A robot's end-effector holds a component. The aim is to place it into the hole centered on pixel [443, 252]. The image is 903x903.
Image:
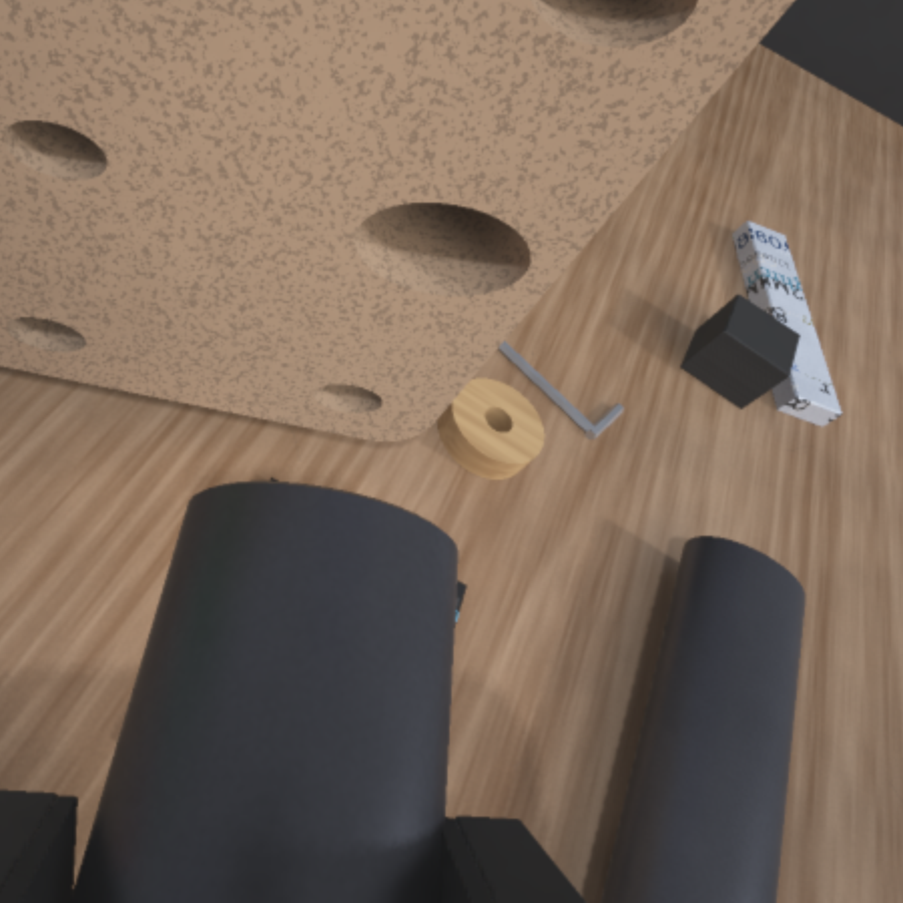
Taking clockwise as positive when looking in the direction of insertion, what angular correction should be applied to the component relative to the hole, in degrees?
15°
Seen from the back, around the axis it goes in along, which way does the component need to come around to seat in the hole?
Clockwise
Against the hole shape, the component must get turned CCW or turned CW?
CW
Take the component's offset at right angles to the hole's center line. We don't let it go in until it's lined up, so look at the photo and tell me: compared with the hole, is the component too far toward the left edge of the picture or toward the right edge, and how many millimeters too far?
Toward the left edge, 20.2 mm
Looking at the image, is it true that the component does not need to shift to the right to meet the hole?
No
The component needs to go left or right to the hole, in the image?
Right
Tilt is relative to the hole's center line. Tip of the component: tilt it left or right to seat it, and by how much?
Left by 8°
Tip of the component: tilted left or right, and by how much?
Right by 8°
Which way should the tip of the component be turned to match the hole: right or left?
Left
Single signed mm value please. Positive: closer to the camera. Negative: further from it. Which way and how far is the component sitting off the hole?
17.2
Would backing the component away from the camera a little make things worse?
No
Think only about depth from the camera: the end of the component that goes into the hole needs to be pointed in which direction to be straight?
Toward the camera
